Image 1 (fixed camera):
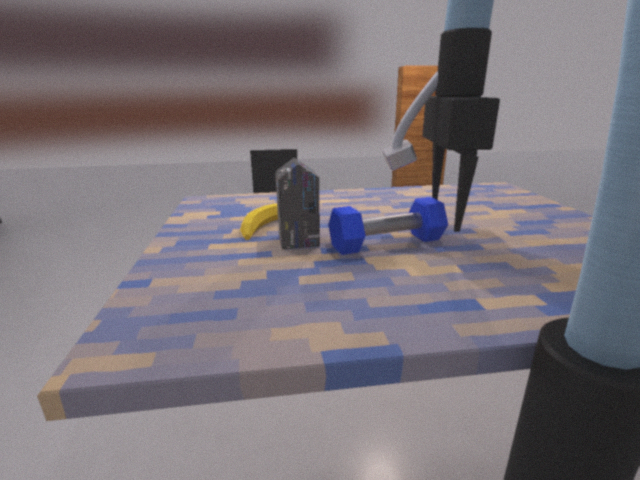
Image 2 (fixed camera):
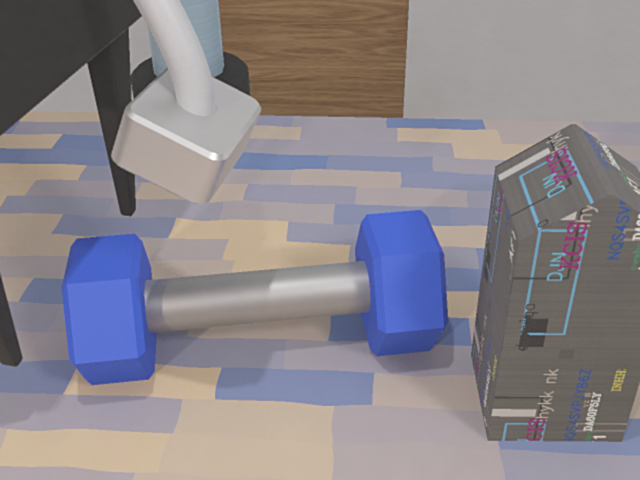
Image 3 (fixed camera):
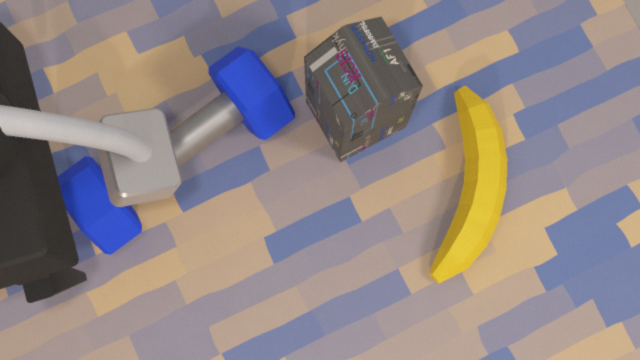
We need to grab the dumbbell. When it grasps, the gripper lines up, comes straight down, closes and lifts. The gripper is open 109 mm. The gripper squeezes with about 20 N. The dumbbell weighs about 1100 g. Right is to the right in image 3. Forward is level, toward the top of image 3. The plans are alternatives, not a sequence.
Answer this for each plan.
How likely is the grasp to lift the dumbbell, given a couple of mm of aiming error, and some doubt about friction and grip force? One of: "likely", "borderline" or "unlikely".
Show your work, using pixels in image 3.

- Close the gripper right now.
Open fingertips: (41, 123) and (80, 273)
Their height above the table: 35 mm
Way in: clear.
The fingers overlap it by 22 mm from their tips.
They meet a corner or a slope.
That's too steep for friction to hold.
Answer: unlikely

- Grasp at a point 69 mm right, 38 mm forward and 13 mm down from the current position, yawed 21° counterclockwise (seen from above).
Open fingertips: (121, 88) and (213, 207)
Their height above the table: 22 mm
Way in: clear.
The fingers overlap it by 19 mm from their tips.
Width at the pads: 23 mm
Once gripped, the pads press on it head-on.
Weight: about 1100 g
Center of mass: (175, 148), 5 mm horizontally from the middle of where it's gripped
The pads can hold that.
Answer: likely
